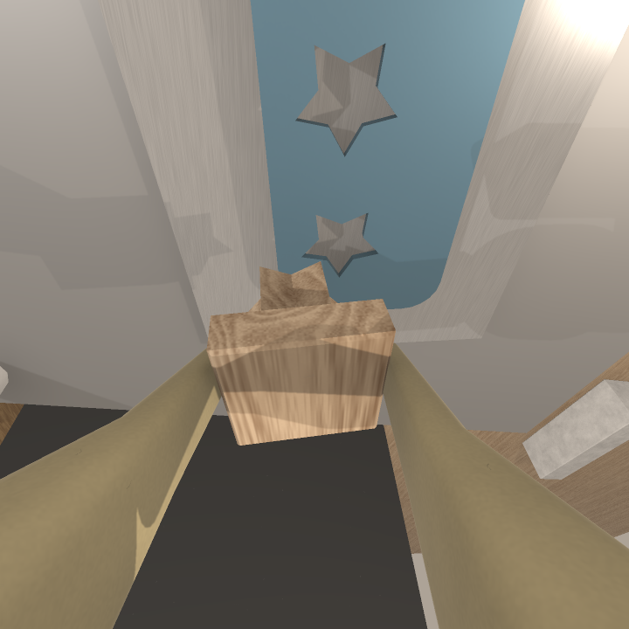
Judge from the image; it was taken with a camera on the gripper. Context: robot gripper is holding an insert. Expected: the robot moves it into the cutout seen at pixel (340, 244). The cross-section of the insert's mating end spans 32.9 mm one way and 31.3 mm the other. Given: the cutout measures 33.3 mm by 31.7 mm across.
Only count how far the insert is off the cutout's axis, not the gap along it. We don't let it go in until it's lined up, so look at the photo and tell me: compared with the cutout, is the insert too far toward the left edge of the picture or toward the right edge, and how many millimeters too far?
Toward the left edge, 20.7 mm
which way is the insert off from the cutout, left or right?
left
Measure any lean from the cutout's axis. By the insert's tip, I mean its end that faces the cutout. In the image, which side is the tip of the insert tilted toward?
Left
